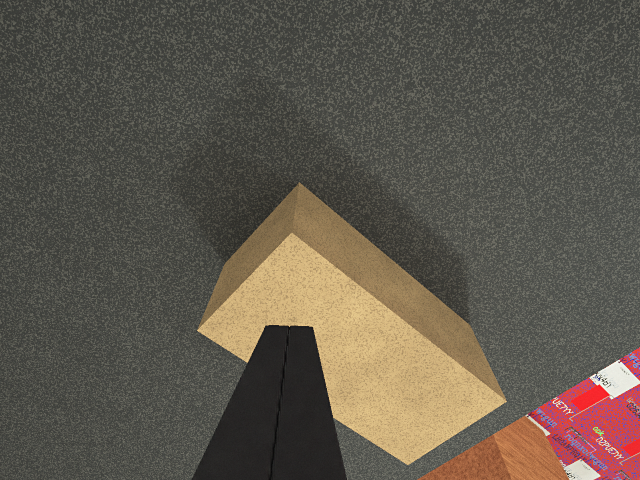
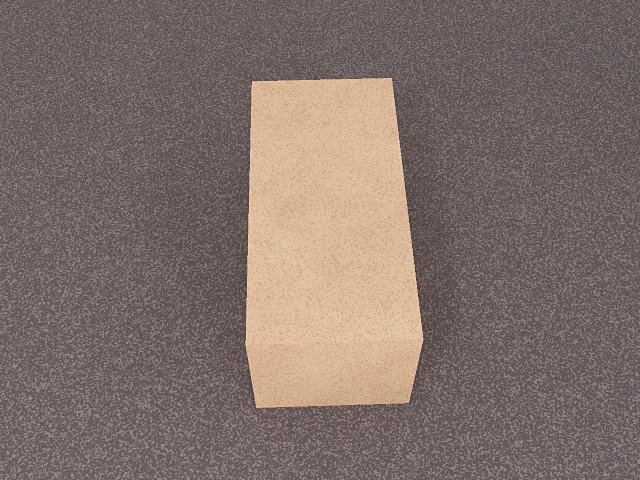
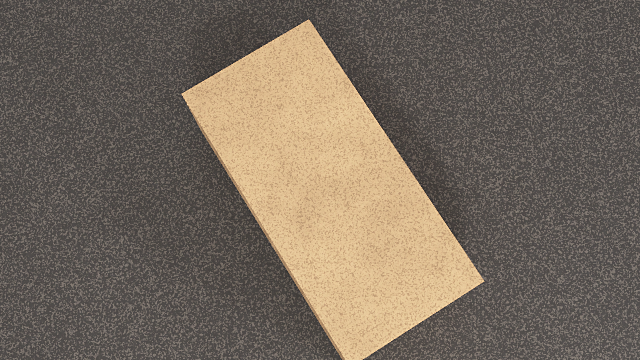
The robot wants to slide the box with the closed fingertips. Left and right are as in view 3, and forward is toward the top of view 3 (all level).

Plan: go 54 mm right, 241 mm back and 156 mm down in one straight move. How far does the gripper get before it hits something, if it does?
About 242 mm
